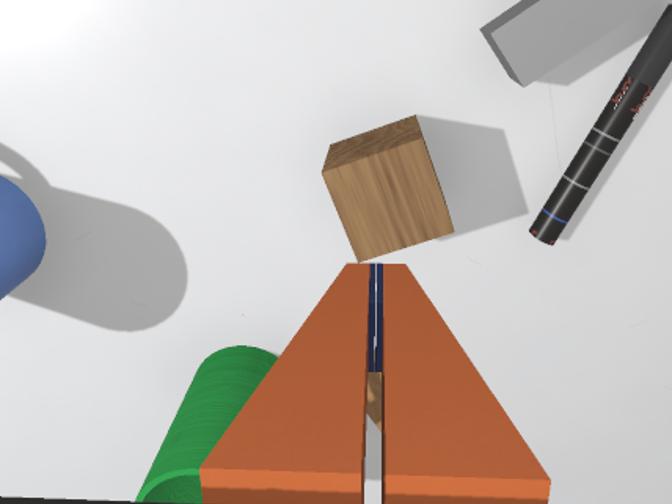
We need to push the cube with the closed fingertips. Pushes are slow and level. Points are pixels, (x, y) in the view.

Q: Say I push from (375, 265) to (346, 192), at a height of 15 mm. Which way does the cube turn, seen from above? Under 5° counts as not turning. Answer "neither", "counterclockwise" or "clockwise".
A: clockwise
